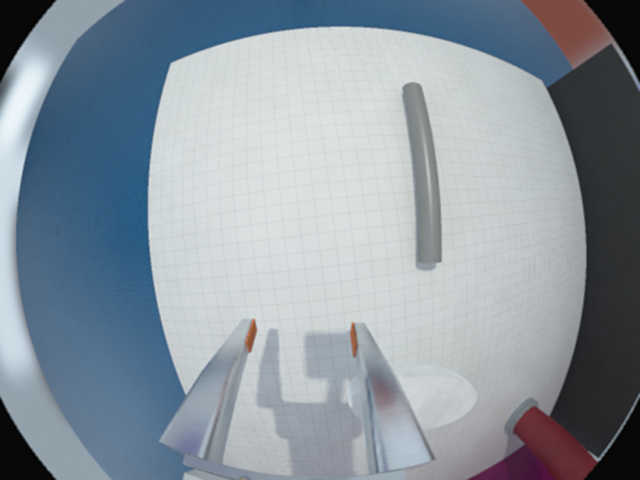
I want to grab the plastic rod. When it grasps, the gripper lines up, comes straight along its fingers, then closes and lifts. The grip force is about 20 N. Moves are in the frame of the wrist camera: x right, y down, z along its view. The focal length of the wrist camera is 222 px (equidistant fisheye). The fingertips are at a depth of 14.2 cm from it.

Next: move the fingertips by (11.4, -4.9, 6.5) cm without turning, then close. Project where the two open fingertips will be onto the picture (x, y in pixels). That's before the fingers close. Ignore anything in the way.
(392, 250) and (447, 250)

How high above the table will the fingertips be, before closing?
1.0 cm

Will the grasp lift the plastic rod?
Yes
